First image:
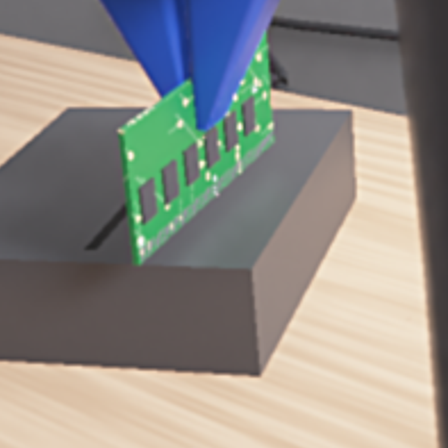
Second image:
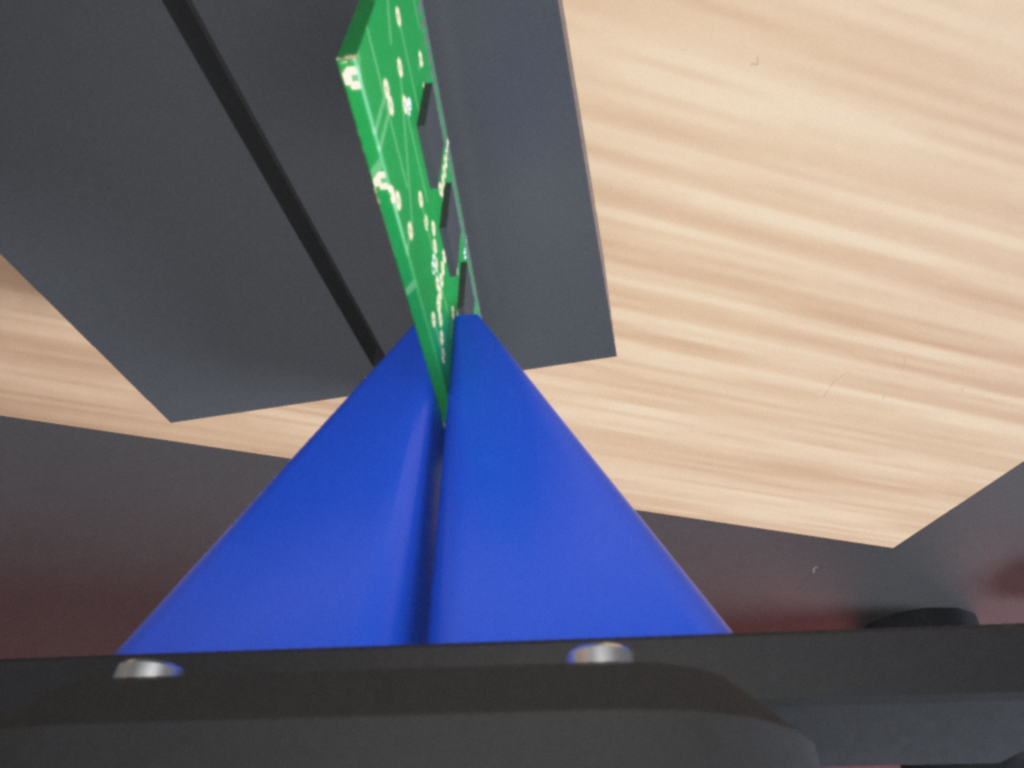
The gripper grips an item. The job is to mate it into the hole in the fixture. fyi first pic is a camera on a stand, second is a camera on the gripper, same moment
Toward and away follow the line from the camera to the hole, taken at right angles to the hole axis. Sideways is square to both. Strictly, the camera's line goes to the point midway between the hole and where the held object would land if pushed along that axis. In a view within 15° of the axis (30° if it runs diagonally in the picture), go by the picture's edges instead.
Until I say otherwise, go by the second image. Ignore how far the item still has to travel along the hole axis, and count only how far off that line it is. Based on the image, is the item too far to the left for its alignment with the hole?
No
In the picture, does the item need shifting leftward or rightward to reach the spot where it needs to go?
It needs shifting leftward.
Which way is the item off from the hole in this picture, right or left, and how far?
Right, 33.7 mm
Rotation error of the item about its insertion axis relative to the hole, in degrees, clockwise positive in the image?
+7.1
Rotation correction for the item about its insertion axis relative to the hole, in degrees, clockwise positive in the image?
-7.1
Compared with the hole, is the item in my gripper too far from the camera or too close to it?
It's too far from the camera.
